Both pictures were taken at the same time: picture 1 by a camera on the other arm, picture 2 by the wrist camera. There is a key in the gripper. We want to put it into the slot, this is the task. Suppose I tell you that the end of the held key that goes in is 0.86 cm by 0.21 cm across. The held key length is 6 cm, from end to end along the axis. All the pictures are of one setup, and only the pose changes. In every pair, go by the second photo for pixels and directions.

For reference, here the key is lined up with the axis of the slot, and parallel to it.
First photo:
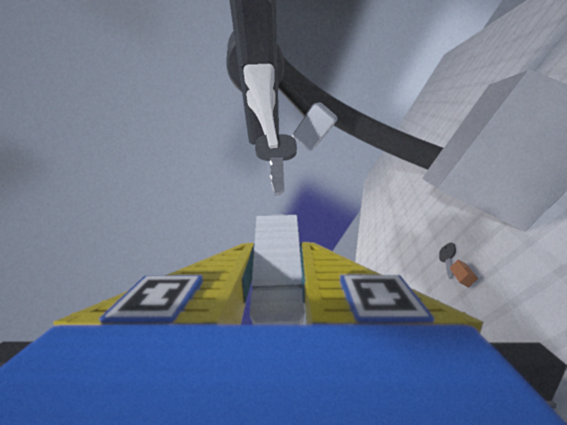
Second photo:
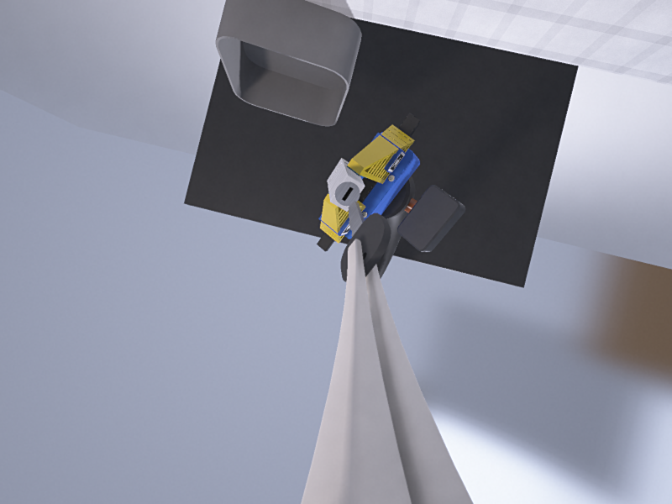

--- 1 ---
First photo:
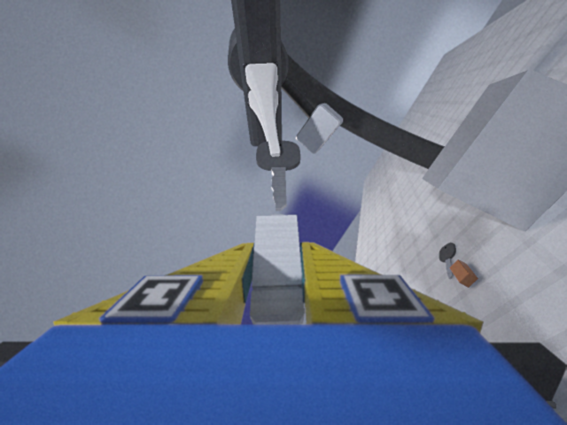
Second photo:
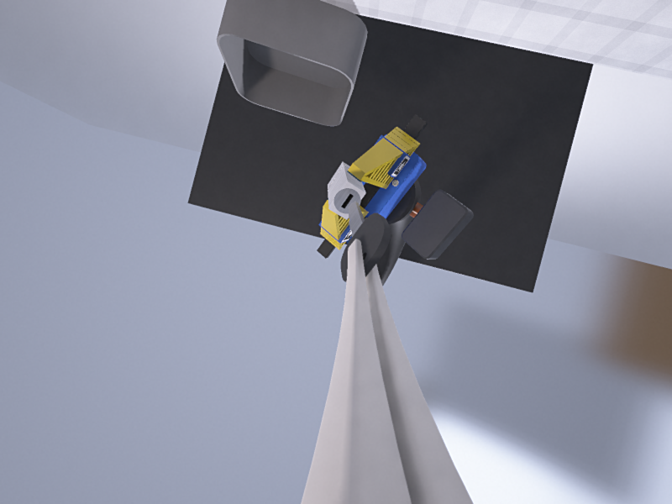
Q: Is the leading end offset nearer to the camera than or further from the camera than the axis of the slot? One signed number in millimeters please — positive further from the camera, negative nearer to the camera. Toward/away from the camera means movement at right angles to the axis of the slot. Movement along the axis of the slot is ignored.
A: 0.5
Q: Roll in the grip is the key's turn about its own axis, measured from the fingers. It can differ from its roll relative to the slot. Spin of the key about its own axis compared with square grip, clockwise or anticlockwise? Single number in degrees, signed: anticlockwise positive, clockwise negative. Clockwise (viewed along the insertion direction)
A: 0
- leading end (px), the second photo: (351, 206)
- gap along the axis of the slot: 7.7 mm

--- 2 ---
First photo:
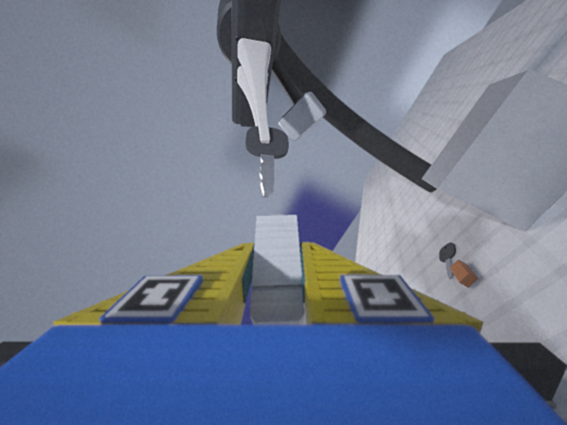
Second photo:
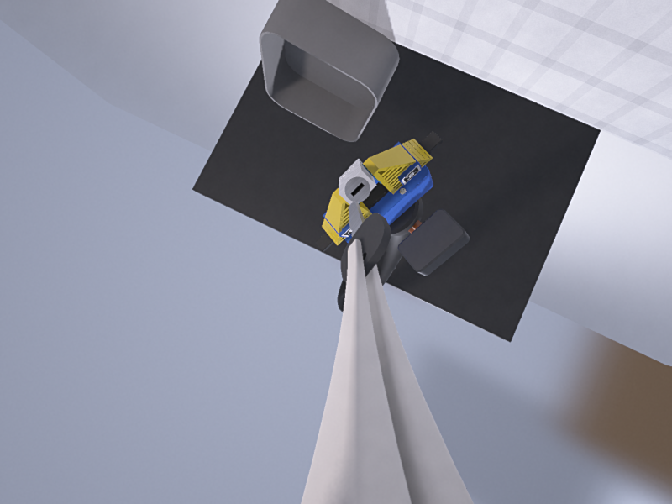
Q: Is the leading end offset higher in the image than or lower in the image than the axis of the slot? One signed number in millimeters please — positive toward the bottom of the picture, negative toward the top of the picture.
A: 4.4
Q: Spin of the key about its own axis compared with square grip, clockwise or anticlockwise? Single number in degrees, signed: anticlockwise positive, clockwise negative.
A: 0
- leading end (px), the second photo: (351, 206)
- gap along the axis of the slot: 18.4 mm

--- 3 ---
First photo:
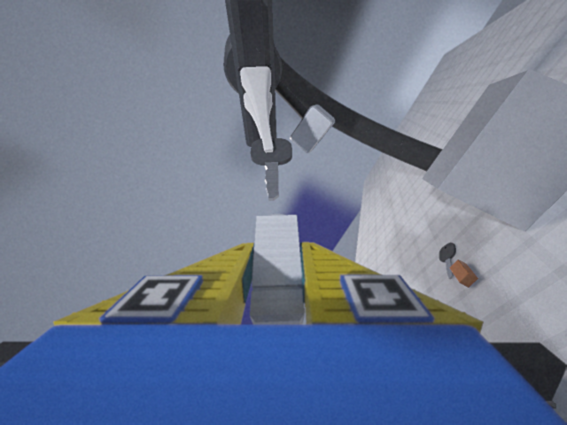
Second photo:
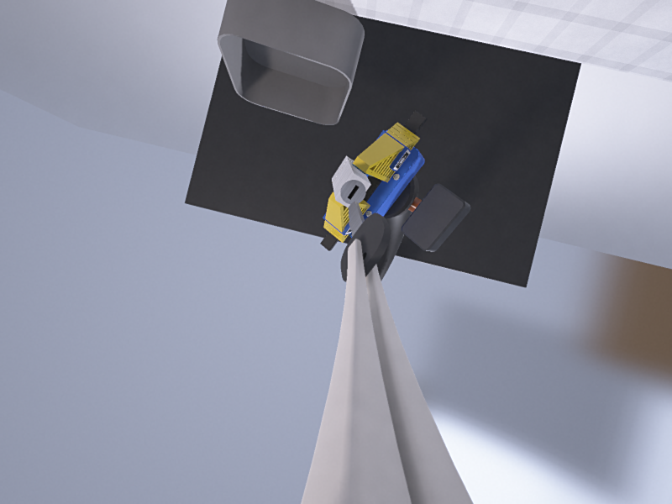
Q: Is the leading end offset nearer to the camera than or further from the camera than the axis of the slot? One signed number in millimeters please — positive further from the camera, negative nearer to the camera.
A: 0.8
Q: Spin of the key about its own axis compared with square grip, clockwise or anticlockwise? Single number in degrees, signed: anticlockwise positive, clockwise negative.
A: 0
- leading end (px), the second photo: (351, 206)
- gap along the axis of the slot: 17.5 mm
